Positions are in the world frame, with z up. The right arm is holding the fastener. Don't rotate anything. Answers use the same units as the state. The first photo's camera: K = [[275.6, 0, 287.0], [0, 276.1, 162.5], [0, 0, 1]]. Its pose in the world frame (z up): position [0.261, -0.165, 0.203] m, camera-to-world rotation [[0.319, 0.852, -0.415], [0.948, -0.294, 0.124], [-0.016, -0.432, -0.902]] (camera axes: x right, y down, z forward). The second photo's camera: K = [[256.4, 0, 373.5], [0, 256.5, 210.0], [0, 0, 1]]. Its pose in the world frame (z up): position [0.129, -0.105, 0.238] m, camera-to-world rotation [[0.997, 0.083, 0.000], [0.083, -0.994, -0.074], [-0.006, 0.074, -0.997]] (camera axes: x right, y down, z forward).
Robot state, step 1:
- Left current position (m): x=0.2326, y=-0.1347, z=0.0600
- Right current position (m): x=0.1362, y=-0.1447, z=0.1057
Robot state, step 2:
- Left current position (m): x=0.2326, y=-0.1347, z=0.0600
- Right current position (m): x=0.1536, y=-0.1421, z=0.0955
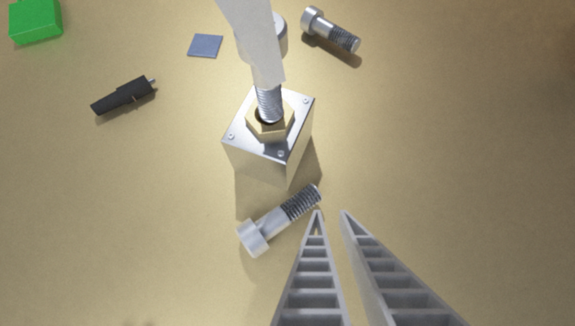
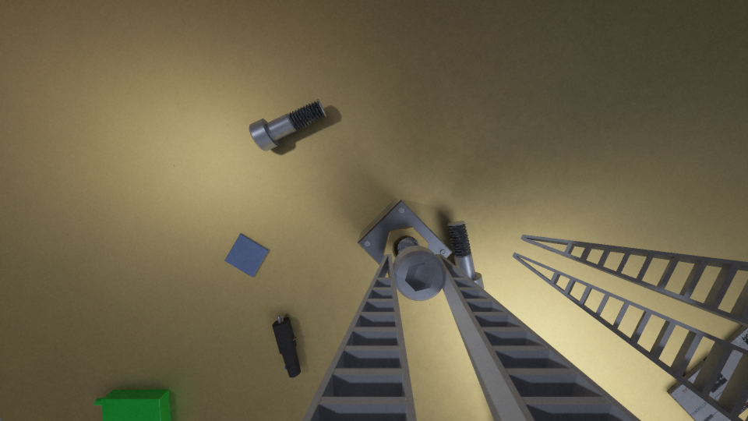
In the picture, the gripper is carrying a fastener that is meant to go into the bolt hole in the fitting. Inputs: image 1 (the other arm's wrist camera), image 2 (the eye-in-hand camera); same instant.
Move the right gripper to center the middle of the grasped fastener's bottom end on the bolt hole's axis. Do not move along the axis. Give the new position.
x=0.1522, y=-0.1432, z=0.0955
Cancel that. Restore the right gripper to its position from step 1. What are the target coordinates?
x=0.1362, y=-0.1447, z=0.1057
